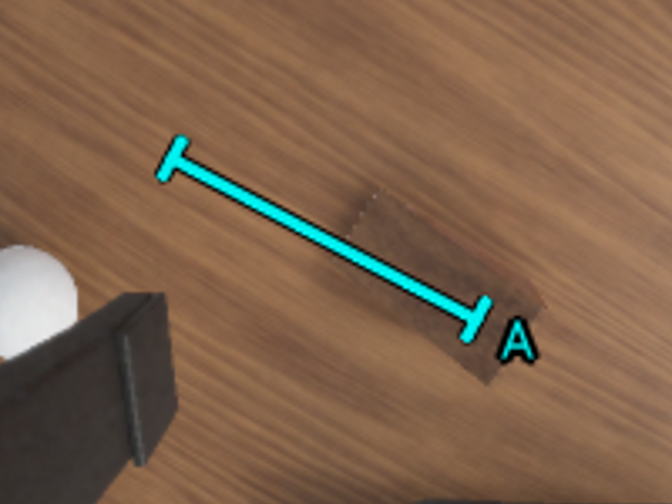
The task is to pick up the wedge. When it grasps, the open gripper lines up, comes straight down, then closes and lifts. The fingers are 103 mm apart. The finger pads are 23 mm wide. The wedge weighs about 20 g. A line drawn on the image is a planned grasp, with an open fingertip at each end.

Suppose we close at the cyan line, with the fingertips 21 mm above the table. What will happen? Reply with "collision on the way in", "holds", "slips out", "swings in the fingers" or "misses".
collision on the way in
